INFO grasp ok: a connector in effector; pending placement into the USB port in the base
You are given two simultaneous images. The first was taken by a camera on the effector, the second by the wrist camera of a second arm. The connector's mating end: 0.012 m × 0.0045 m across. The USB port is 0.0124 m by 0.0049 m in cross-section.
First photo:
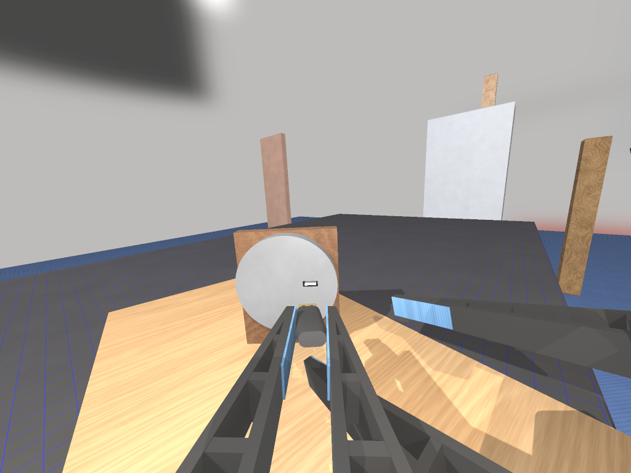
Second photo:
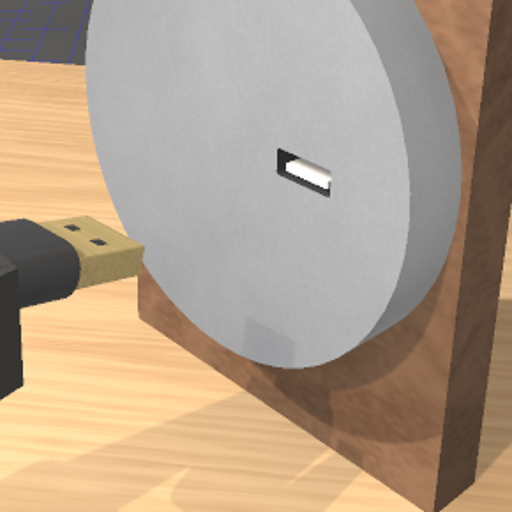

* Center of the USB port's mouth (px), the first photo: (310, 283)
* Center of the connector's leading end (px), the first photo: (307, 307)
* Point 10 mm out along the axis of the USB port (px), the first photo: (309, 289)
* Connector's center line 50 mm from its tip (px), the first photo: (312, 336)
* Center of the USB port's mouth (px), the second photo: (303, 172)
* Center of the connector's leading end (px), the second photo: (113, 244)
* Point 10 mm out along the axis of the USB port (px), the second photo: (259, 189)
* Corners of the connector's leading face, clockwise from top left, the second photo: (87, 214), (146, 245), (139, 276), (81, 243)
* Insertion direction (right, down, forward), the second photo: [0.70, -0.24, 0.68]
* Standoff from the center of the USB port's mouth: 37.9 mm
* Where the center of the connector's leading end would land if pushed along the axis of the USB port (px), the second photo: (303, 171)
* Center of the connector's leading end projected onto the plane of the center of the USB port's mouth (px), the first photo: (310, 283)
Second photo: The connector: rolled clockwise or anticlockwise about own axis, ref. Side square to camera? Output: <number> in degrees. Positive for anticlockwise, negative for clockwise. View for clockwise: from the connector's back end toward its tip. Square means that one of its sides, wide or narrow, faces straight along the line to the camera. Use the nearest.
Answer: -29
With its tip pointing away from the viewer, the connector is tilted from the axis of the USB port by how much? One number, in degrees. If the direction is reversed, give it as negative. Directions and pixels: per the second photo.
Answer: 14
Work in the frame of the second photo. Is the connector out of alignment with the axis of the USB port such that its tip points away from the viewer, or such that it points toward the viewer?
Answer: Away
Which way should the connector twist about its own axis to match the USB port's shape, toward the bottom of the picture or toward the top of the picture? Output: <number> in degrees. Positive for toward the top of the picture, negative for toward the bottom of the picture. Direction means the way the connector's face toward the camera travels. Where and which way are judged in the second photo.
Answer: 2
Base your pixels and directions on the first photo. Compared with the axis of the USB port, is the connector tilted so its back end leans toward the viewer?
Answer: Yes
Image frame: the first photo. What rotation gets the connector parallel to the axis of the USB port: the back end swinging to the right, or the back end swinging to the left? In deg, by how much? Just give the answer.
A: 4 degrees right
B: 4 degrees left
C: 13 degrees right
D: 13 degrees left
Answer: B
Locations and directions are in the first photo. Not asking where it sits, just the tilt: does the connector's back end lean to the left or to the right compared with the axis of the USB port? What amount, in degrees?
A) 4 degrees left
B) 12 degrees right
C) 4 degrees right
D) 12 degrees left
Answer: C
